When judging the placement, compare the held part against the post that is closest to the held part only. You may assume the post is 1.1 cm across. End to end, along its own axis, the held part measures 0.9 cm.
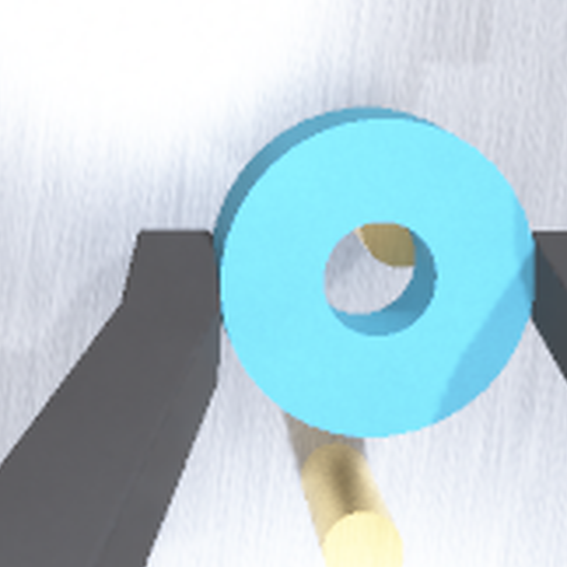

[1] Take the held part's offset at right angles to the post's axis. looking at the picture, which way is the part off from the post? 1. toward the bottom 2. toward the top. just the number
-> 1

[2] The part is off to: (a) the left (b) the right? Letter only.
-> a

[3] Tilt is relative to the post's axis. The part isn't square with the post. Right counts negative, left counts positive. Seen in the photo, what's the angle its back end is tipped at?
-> -6°
